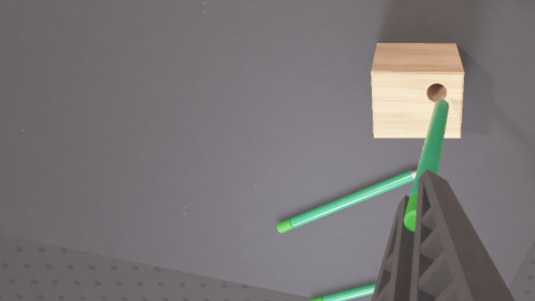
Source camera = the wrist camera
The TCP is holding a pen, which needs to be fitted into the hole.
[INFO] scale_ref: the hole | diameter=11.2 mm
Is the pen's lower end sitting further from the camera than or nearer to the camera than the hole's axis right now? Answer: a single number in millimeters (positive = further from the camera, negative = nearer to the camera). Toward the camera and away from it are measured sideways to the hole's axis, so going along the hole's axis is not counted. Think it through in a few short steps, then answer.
Leading end at [443, 98], hole at [436, 92]
Gap along the axis ≈ 9.6 mm
Pushed straight in, it lands at [442, 91]
Its miss has a component of 0.4 px nearer to the camera
Scale that way ≈ 1.7 px/mm
Offset = 0.4 / 1.7 = 0.2 mm
Answer: -0.2
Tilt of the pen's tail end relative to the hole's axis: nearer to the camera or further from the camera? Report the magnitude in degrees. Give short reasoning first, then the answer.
Leading end at [443, 98]
50 mm back along its center line: [436, 131]
If it were straight, that would be at [450, 141]
The difference has a component of 11.1 px nearer to the camera
At about 2.02 px/mm, that's 11.1 / 2.02 = 5.5 mm
Its tail end leans asin(5.5 / 50) = 6° that way, so its leading end points further from the camera
Answer: nearer, 6 degrees
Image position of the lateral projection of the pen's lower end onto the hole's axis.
[437, 99]
